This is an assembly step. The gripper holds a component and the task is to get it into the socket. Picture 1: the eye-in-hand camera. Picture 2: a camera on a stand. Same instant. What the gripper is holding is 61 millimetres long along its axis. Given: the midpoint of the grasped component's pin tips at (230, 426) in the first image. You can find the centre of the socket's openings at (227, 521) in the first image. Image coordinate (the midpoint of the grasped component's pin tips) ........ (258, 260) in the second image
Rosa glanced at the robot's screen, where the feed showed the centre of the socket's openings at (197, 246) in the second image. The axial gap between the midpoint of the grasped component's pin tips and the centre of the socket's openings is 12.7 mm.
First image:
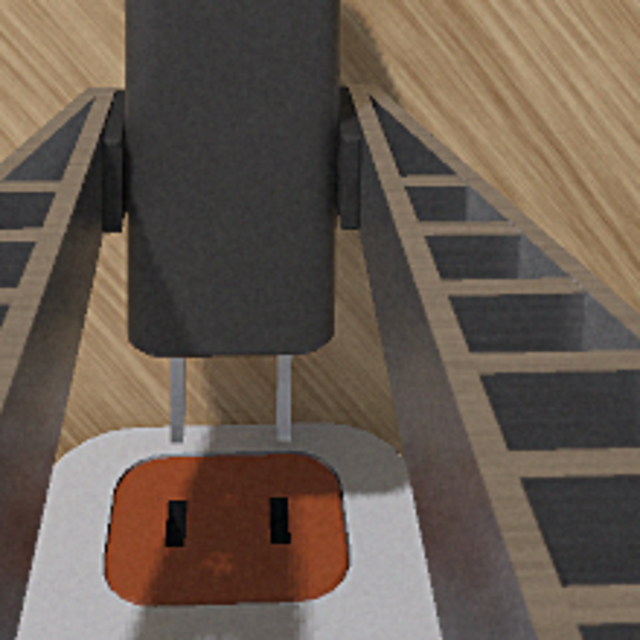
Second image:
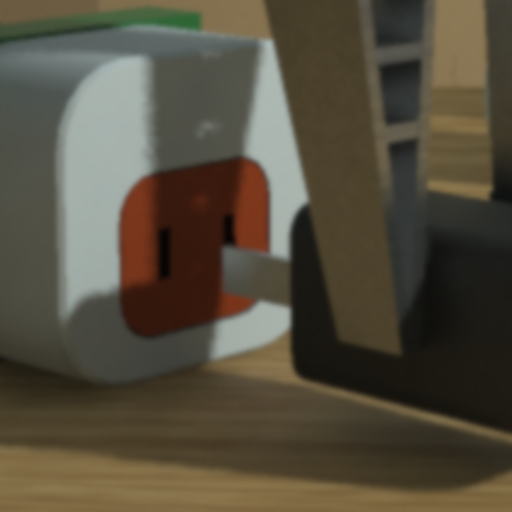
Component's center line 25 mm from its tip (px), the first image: (232, 233)
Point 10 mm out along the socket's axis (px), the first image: (228, 447)
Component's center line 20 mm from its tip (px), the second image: (363, 283)
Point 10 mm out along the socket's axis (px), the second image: (246, 256)
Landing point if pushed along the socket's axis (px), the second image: (195, 246)
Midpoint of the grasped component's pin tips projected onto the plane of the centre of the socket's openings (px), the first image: (230, 521)

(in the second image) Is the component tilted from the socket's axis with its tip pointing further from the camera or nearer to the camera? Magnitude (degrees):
0 deg

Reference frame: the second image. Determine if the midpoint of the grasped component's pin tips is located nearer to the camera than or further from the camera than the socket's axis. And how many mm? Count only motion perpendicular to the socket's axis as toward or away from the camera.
Nearer, 0.3 mm

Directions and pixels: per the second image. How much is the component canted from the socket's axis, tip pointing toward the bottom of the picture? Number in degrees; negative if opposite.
0

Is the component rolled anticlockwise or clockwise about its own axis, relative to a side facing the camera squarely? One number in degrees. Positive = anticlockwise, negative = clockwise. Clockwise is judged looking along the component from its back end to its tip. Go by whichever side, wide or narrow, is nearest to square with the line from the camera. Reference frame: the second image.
18
